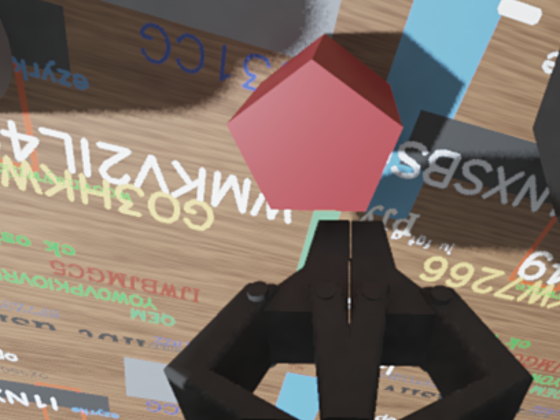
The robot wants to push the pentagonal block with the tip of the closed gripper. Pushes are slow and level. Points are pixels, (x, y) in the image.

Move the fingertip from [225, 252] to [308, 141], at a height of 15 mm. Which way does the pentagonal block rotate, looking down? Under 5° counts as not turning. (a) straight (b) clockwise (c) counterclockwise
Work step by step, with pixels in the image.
In the image, it goes mostly up.
The center of mass is at [321, 123].
The push's line passes through the center of mass.
Pushing up, through the center of mass, slides it with almost no turn.
Answer: a
